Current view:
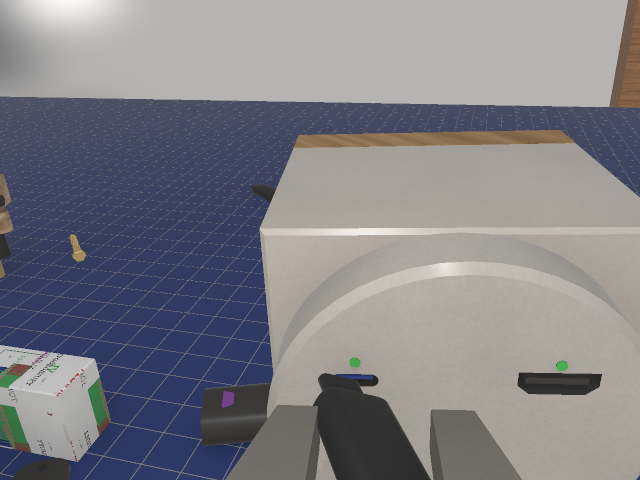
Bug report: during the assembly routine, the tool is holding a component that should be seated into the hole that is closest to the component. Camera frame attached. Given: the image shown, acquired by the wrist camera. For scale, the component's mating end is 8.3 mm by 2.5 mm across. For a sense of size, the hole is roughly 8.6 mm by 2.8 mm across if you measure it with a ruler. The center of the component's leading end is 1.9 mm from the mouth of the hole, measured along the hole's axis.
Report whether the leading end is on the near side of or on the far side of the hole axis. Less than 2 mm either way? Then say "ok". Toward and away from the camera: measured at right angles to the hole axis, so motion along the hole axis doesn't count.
ok
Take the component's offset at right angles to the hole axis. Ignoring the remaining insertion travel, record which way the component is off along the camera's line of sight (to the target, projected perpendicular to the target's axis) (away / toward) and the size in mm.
Toward, 1.0 mm
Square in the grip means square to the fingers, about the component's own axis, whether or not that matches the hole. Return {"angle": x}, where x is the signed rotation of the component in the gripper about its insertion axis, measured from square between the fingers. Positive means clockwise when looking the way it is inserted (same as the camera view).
{"angle": 29}
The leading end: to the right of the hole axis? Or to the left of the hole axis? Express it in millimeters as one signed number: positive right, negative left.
-3.2
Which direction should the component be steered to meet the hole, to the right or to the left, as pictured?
It should be steered to the right.
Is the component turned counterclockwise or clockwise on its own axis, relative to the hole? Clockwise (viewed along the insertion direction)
Clockwise
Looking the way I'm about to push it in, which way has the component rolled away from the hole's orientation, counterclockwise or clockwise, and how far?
Clockwise, 29°.
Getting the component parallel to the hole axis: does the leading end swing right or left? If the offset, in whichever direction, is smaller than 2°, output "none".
Right
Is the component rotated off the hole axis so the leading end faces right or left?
Left
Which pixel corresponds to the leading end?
[337, 381]
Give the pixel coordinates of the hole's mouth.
[355, 380]
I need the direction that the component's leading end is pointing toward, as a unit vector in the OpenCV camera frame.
[-0.27, -0.41, 0.87]
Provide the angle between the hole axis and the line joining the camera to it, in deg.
39°
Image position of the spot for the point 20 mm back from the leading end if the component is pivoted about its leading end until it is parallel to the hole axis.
[331, 468]
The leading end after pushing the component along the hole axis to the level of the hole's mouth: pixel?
[338, 374]
